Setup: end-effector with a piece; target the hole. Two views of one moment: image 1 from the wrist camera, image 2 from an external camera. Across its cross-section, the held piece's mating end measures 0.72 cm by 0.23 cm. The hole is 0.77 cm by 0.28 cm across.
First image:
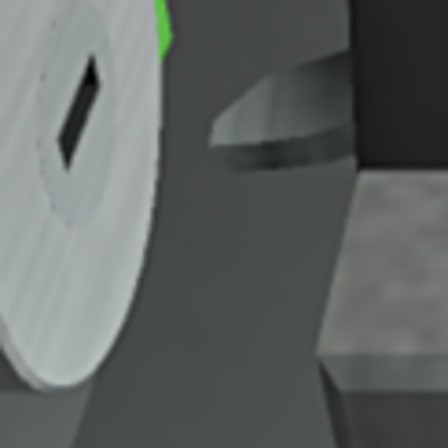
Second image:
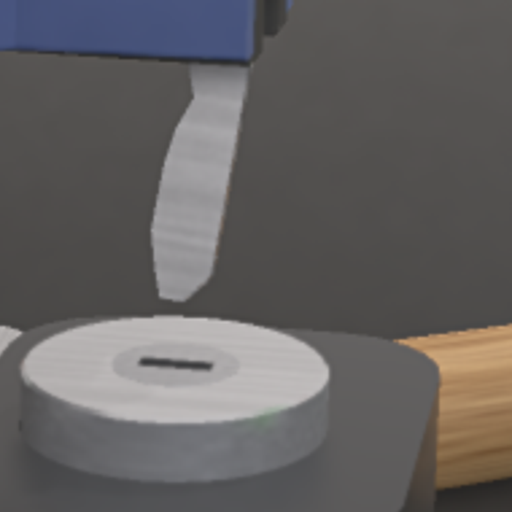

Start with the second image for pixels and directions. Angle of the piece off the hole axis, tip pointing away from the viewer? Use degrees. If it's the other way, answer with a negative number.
-17

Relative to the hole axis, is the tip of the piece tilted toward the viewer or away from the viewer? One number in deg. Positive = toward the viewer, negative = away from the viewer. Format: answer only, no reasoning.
17

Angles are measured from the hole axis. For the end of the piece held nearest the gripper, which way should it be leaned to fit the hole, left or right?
left

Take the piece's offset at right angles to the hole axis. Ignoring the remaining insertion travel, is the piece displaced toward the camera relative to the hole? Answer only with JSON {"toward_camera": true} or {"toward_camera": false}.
{"toward_camera": true}
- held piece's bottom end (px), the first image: (221, 146)
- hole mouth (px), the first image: (78, 111)
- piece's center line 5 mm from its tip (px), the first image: (299, 120)
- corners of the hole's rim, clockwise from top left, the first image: (91, 49), (101, 85), (65, 175), (55, 139)
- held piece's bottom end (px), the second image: (172, 299)
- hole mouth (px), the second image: (175, 364)
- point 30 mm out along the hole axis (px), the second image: (184, 79)
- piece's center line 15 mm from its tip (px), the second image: (199, 153)
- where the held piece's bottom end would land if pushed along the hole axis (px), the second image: (169, 373)
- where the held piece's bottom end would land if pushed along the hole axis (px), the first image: (88, 147)

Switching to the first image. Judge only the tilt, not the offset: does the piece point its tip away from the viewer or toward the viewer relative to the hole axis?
away

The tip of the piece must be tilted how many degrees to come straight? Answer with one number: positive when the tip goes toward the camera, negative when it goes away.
+9°
